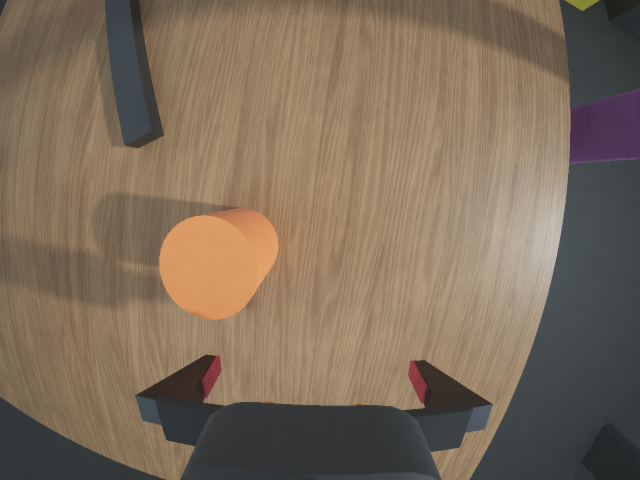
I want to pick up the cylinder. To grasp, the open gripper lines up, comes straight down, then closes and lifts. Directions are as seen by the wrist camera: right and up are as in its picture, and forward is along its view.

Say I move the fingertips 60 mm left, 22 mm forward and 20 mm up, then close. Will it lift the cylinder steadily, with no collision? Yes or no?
No

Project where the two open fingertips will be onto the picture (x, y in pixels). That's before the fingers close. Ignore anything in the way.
(148, 314) and (307, 327)

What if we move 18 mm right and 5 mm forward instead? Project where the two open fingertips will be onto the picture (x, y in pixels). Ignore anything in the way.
(251, 361) and (433, 362)

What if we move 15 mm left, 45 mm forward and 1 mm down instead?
(220, 339) and (372, 345)

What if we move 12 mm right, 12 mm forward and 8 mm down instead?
(245, 369) and (420, 371)

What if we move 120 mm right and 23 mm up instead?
(430, 324) and (566, 313)
